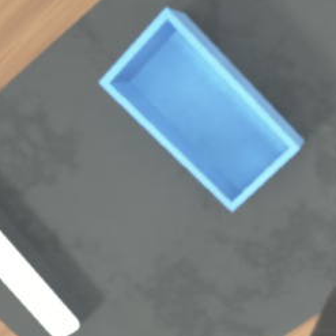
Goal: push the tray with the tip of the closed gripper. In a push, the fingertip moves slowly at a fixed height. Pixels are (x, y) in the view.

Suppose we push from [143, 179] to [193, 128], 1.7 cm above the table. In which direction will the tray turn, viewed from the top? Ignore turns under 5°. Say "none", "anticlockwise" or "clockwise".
none
